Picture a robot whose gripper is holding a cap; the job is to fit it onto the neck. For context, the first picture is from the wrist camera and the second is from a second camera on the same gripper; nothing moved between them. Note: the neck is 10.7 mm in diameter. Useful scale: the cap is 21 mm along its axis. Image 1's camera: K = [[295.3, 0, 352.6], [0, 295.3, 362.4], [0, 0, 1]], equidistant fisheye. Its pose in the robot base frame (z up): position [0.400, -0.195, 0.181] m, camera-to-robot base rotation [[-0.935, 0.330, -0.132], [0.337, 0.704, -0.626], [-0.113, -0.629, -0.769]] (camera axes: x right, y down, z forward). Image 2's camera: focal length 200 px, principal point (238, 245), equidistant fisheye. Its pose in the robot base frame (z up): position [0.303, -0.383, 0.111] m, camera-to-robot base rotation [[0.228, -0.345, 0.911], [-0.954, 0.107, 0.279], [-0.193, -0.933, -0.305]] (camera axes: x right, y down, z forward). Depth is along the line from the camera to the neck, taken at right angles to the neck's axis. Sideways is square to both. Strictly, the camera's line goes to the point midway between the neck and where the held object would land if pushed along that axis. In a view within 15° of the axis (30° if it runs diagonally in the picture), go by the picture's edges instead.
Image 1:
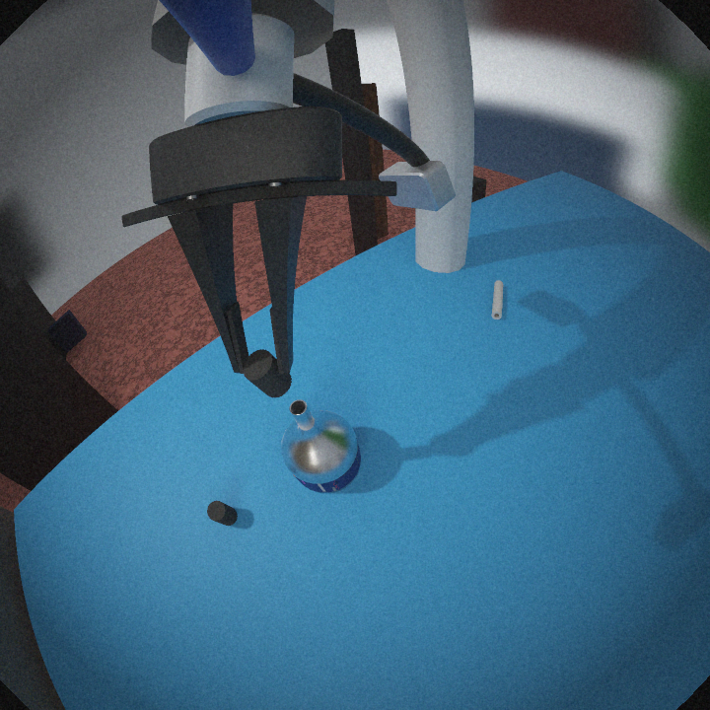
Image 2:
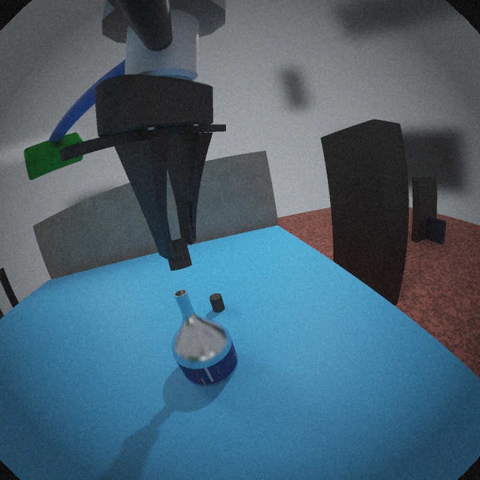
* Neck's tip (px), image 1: (298, 407)
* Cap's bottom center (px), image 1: (277, 383)
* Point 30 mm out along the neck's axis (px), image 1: (282, 376)
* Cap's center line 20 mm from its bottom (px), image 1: (258, 365)
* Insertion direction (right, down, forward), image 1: [0.11, 0.63, 0.77]
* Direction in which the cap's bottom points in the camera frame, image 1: [0.27, 0.48, 0.83]
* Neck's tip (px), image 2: (180, 292)
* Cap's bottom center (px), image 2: (181, 267)
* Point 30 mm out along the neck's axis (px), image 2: (168, 258)
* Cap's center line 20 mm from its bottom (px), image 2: (174, 242)
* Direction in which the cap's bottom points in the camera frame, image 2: [0.23, 0.97, 0.09]
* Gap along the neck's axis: 20 mm
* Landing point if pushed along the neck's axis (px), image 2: (188, 289)
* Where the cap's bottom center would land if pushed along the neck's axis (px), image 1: (288, 402)
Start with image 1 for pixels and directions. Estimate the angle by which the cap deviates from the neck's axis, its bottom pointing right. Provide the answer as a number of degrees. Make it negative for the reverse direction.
12
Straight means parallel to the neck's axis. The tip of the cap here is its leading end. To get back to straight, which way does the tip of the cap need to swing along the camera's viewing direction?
Toward the camera
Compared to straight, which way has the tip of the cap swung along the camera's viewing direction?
Away from the camera
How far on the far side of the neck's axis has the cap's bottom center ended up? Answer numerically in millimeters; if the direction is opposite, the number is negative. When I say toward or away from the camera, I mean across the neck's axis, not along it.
6
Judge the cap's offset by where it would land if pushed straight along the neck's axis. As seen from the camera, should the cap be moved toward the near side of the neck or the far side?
near
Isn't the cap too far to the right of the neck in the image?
No
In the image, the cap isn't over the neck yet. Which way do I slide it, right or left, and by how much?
Right, 4 mm
